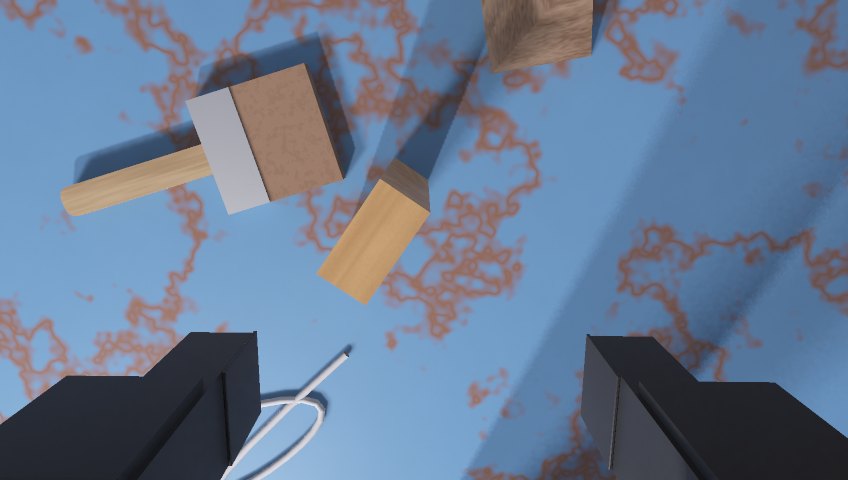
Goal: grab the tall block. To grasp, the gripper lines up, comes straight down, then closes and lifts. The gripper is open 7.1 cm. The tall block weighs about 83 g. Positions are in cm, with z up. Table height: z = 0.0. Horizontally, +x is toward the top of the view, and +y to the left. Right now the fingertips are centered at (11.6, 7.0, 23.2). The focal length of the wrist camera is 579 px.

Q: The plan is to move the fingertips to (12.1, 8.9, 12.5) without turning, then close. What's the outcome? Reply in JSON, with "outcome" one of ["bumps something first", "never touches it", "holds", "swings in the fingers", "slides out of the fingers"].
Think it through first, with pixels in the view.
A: Open fingertips: (284, 243) and (463, 245)
Their height above the table: 12.5 cm
Way in: clear.
Between the pads: nothing. They close 0.9 cm short of it.
Answer: {"outcome": "never touches it"}

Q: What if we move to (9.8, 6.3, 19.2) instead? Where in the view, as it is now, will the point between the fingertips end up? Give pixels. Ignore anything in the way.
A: (446, 371)

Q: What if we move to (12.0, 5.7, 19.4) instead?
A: (466, 301)

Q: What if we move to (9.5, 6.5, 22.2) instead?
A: (440, 437)

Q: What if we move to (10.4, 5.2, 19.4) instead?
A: (483, 354)
